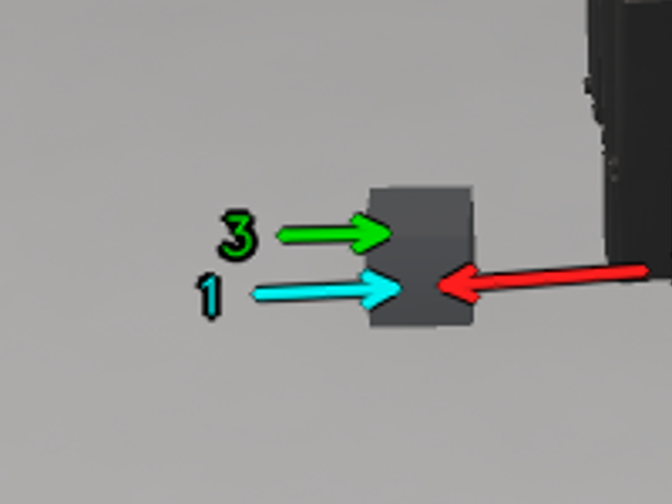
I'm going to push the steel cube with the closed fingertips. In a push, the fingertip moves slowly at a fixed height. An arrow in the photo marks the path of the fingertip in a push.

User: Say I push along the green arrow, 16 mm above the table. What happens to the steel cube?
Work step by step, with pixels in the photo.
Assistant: The push goes from (283, 235) to (384, 233).
In the photo, it goes mostly right.
The center of mass is at (421, 256). Projected to the push's height, it's at (420, 249).
The push's line passes above the center of mass.
Pushing right, above the center of mass, turns it clockwise.
Answer: It slides, and turns clockwise by about 15° (seen from above).
